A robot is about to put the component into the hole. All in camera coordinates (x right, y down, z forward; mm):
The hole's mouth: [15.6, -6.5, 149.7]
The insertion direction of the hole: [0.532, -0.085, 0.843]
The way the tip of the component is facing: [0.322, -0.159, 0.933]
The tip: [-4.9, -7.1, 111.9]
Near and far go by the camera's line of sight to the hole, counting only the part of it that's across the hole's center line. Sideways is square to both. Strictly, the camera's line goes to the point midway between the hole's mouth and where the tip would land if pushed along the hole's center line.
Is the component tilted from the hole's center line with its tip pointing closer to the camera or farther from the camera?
Farther

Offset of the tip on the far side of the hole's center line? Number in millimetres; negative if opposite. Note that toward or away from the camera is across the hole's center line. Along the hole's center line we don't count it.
-3.0

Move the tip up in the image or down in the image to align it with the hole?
Down

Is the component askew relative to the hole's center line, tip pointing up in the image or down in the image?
Up
